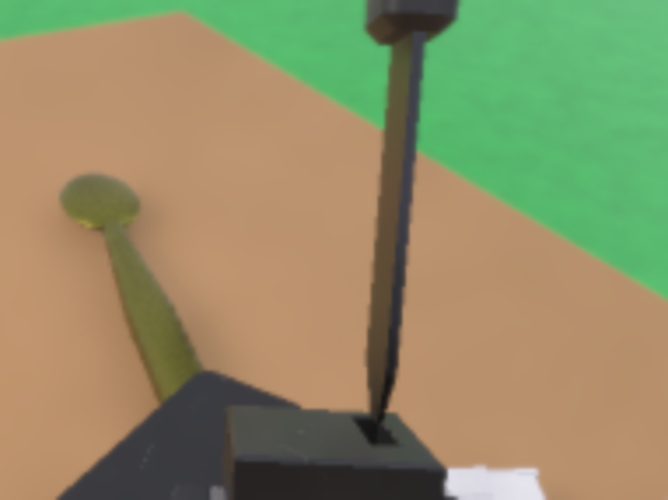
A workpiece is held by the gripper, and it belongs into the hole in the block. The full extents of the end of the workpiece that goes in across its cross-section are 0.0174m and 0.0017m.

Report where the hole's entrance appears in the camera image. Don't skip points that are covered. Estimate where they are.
(375, 430)

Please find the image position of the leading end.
(376, 419)

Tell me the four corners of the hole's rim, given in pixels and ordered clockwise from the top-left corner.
(351, 415), (378, 417), (401, 446), (372, 444)

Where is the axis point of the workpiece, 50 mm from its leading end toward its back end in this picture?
(404, 75)

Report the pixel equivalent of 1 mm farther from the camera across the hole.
1.4

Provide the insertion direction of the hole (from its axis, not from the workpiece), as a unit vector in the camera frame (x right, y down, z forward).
[-0.06, 0.98, 0.16]

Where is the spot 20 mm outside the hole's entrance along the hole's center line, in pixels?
(386, 297)

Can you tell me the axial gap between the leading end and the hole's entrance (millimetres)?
2 mm

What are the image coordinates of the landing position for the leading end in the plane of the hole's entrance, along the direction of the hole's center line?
(375, 430)

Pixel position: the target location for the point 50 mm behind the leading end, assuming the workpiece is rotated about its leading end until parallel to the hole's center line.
(404, 75)

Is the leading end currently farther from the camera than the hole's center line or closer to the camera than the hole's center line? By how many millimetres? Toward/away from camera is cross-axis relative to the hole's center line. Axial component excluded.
Unclear from this view: probably between 10 mm closer and 2 mm farther. I'd look again from closer, or from another side.

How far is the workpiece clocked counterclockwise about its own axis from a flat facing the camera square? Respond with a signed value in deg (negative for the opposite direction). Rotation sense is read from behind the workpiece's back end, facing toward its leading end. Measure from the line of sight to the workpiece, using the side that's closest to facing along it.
10

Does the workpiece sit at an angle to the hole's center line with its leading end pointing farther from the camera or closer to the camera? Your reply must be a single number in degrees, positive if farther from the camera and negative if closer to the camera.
0
